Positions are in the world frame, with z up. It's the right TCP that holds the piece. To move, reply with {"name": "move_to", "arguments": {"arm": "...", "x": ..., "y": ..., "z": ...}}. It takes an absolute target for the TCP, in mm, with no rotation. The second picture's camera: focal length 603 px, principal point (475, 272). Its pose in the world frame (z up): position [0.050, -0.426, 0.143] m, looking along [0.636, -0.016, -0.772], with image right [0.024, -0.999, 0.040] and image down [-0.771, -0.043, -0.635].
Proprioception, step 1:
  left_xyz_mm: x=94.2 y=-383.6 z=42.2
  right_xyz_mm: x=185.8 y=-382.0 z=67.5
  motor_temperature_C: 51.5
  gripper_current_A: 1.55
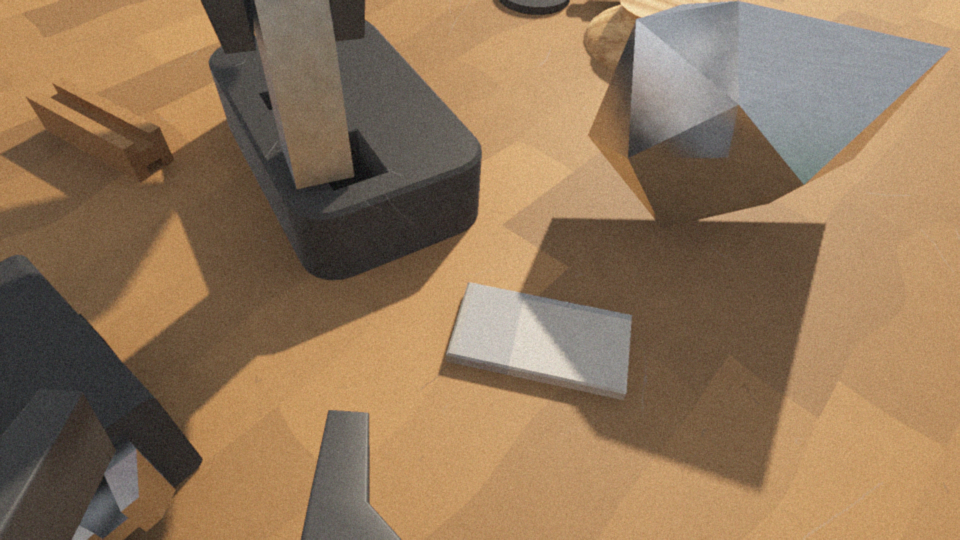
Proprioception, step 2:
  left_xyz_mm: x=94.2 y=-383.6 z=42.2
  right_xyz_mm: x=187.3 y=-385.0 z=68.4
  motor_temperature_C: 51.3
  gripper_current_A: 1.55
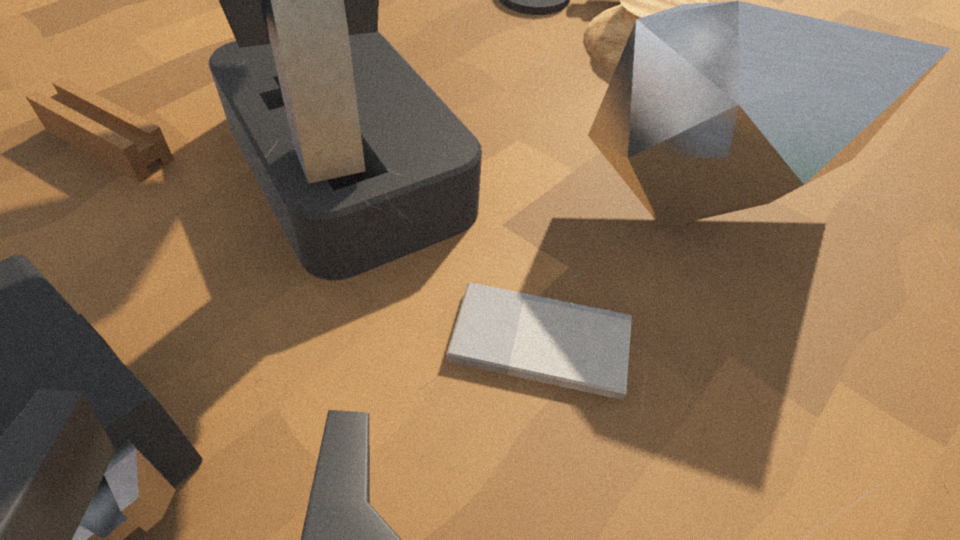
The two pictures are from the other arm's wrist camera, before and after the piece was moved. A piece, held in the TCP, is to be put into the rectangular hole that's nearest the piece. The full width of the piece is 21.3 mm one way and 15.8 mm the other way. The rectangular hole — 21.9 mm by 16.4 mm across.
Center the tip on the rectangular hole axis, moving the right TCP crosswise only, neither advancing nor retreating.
{"name": "move_to", "arguments": {"arm": "right", "x": 190.0, "y": -389.3, "z": 68.4}}
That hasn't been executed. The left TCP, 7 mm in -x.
{"name": "move_to", "arguments": {"arm": "left", "x": 87.2, "y": -383.6, "z": 42.2}}
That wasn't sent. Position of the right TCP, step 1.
x=185.8 y=-382.0 z=67.5
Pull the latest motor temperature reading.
51.3 C
